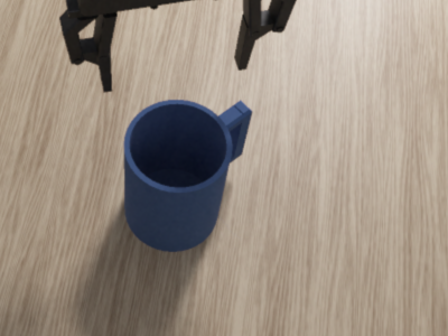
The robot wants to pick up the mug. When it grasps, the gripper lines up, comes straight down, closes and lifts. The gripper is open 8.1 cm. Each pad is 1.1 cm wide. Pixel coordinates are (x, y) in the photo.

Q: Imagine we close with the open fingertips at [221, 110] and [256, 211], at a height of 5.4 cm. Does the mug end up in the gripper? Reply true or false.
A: true
